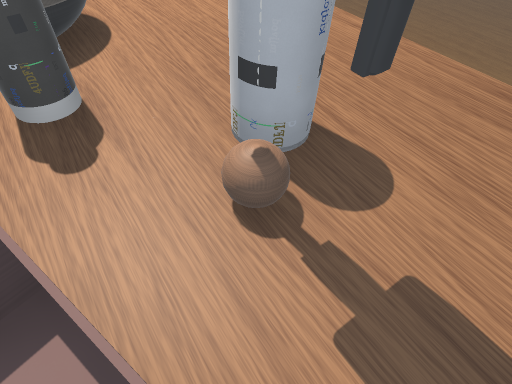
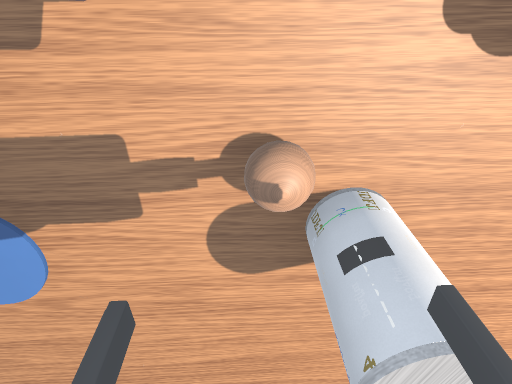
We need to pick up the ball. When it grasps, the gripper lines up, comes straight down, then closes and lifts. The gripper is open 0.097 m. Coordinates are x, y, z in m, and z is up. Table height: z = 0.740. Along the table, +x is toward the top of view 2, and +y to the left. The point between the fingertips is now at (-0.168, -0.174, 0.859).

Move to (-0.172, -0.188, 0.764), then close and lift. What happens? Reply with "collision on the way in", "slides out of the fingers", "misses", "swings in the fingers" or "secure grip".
secure grip

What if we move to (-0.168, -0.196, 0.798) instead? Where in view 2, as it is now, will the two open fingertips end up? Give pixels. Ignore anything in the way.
(214, 205) and (407, 197)

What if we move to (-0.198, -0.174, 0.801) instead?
(177, 256) and (356, 248)
